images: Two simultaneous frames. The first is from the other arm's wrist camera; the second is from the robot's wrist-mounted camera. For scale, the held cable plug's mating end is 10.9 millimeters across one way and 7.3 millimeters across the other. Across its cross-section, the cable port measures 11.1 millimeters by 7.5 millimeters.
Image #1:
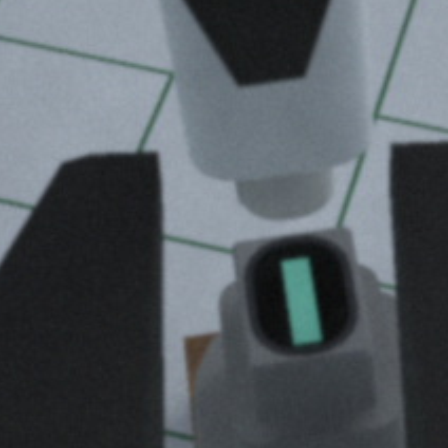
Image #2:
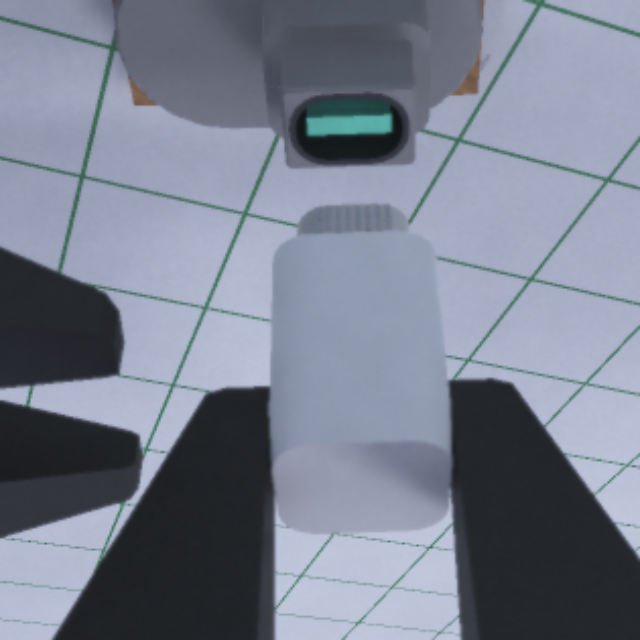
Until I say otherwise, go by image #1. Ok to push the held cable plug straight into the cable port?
Yes. It's lined up and straight, so push it straight in.
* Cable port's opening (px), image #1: (300, 294)
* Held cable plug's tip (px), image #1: (283, 167)
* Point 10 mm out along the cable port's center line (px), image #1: (290, 214)
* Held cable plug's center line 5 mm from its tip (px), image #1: (277, 121)
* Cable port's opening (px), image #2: (349, 130)
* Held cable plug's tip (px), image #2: (353, 231)
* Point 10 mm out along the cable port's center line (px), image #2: (351, 194)
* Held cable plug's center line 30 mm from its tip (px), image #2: (362, 484)
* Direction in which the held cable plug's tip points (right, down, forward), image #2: [-0.03, -0.81, 0.58]
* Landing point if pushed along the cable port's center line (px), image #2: (349, 129)
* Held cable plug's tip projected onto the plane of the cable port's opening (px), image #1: (299, 293)
